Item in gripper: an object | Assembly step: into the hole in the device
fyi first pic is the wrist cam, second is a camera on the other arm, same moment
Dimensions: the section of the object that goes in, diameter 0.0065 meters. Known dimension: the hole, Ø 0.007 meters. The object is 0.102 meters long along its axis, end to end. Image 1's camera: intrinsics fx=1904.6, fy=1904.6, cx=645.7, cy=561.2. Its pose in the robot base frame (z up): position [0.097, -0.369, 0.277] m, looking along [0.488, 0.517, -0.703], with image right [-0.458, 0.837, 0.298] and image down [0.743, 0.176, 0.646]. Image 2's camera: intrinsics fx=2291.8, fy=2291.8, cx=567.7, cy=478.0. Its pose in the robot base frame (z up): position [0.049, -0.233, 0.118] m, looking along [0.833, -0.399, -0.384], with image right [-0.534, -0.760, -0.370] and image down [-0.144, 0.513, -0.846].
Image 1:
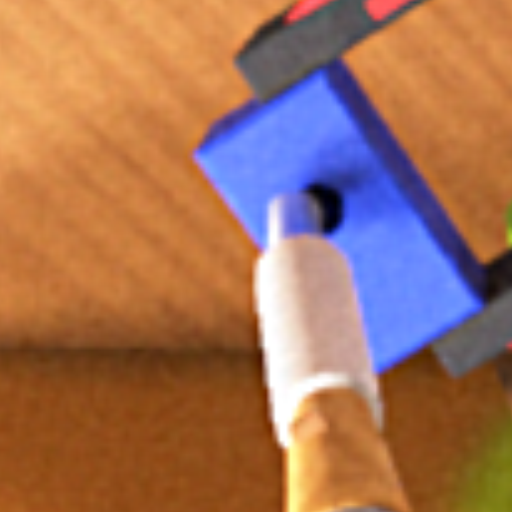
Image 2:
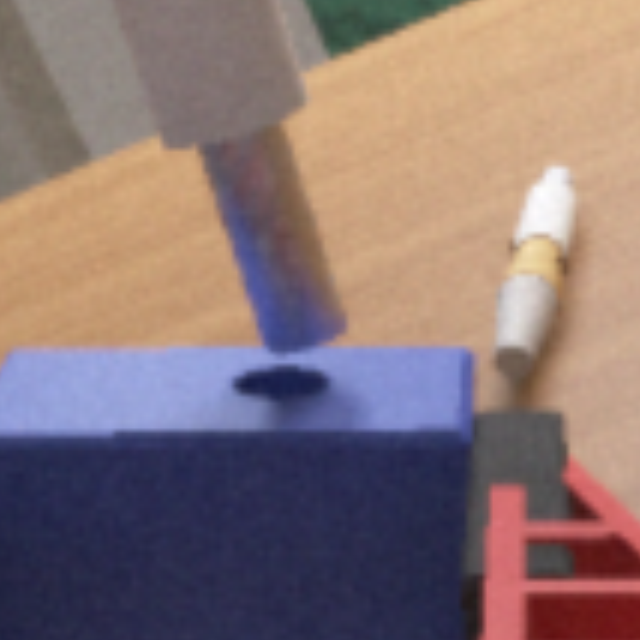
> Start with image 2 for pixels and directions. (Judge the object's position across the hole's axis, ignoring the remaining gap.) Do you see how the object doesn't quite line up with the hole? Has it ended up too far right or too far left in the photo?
It's ended up too far right.

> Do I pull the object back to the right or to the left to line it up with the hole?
left

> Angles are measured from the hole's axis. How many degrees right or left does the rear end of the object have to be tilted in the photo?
15° right.

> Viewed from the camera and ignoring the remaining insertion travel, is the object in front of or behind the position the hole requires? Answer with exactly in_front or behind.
behind

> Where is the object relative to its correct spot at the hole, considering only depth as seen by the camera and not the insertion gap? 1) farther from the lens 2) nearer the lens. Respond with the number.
1
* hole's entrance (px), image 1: (318, 211)
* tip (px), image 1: (293, 213)
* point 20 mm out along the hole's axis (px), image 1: (306, 253)
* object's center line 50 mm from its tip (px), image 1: (332, 428)
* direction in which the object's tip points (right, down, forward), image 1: [-0.22, -0.59, 0.78]
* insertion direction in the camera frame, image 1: [-0.09, -0.41, 0.91]
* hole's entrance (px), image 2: (281, 382)
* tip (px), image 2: (307, 337)
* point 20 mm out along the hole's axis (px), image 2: (266, 112)
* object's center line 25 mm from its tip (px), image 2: (198, 8)
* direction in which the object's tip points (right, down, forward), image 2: [0.26, 0.89, 0.37]
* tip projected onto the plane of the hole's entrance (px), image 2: (309, 372)
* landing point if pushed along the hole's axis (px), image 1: (295, 207)

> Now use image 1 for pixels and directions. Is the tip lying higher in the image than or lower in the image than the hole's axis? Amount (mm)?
higher, 0.5 mm
